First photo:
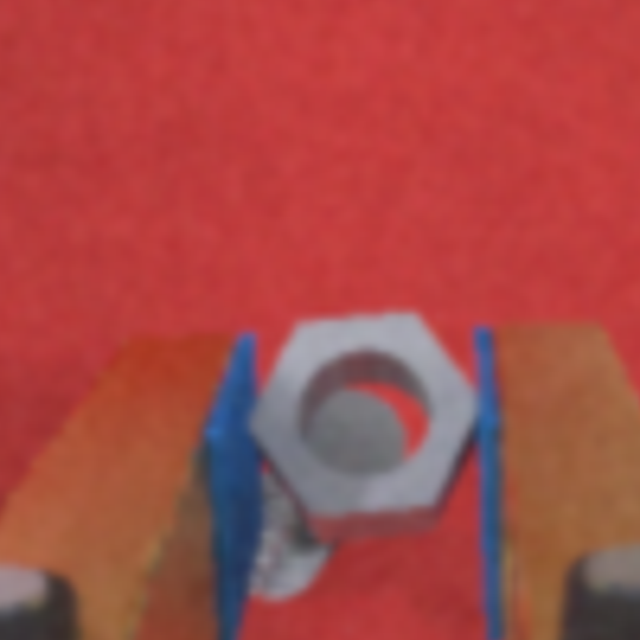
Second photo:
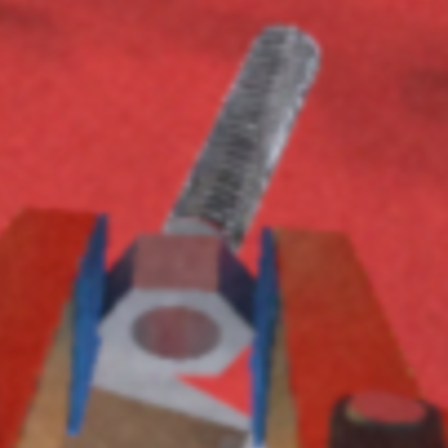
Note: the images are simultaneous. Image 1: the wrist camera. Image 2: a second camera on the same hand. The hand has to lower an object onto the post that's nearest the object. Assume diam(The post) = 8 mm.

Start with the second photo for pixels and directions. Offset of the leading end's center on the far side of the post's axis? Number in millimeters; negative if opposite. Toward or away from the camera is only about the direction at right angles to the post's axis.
-2

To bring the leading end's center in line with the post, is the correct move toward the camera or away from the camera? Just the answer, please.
Away

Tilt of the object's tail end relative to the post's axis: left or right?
Right
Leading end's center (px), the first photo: [369, 444]
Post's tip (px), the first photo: [354, 441]
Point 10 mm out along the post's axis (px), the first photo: [387, 395]
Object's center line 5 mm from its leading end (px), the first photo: [366, 421]
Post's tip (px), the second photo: [197, 247]
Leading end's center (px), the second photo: [181, 275]
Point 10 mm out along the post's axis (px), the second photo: [162, 324]
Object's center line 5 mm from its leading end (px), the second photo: [177, 318]
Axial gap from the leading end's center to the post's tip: 5 mm
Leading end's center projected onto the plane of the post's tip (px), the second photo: [199, 236]
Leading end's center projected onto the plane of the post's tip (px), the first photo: [352, 467]

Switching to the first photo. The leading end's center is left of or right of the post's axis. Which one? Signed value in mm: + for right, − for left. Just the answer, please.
0
